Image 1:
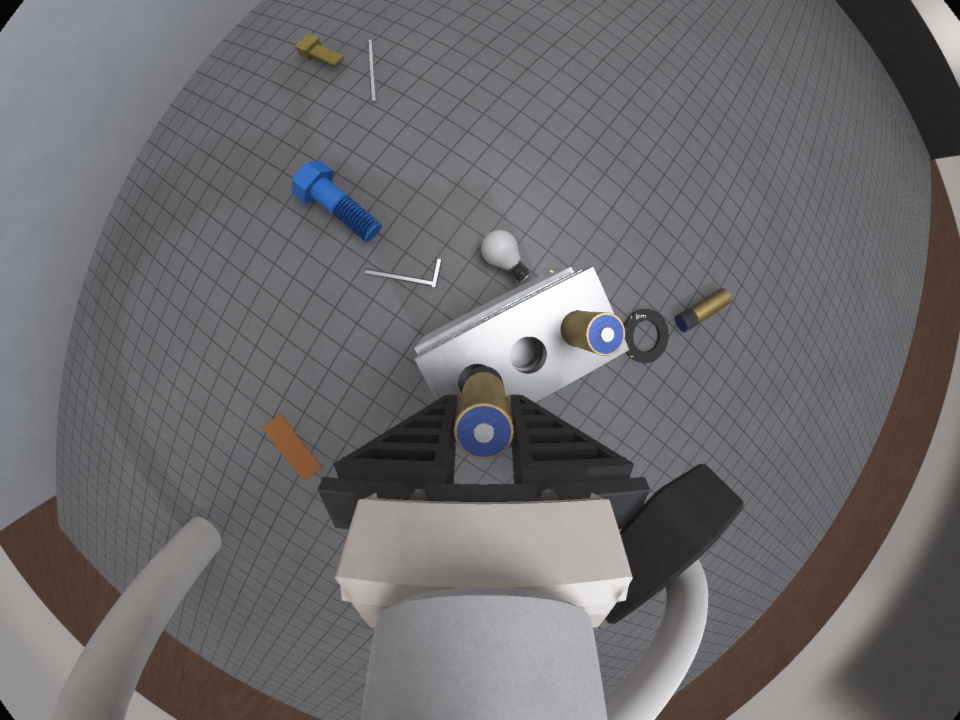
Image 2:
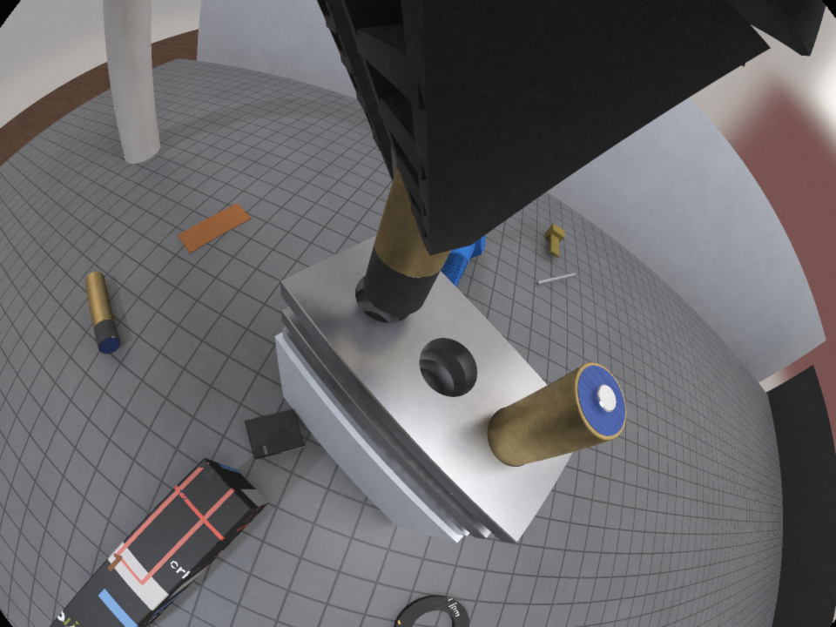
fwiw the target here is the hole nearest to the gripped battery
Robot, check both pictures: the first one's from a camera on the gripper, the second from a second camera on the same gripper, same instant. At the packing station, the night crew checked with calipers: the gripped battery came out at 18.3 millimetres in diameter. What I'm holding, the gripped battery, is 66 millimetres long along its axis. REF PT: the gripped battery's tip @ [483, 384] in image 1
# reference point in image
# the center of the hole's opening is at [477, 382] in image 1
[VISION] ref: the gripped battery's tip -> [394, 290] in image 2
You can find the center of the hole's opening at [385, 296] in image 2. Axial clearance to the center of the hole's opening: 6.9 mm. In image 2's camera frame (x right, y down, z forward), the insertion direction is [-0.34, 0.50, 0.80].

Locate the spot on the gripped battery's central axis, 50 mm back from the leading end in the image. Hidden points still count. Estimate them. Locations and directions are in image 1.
[483, 417]
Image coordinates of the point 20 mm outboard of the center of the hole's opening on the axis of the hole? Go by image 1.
[480, 392]
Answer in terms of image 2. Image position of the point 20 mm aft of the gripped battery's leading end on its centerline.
[415, 237]
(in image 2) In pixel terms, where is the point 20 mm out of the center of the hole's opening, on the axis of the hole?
[405, 253]
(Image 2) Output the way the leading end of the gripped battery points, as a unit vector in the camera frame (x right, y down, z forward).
[-0.31, 0.58, 0.76]
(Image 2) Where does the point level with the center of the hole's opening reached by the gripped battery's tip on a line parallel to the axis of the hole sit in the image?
[388, 303]
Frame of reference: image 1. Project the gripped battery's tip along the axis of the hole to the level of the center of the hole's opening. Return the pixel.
[482, 381]
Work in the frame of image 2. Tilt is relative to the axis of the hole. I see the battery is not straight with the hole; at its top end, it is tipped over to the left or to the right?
It is tipped to the left.
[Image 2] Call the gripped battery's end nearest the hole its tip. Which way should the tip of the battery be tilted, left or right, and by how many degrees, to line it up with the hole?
Left, 3 degrees
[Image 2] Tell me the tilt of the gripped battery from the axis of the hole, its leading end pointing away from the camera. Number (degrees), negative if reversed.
-4
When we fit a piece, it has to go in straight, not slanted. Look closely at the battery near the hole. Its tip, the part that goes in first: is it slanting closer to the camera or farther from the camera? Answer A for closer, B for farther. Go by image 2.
A
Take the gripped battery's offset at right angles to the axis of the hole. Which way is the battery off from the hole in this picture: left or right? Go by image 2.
right
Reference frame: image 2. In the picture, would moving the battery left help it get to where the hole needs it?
Yes
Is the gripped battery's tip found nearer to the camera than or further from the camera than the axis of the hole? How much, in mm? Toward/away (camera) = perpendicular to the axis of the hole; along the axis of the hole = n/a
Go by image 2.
nearer, 2.0 mm
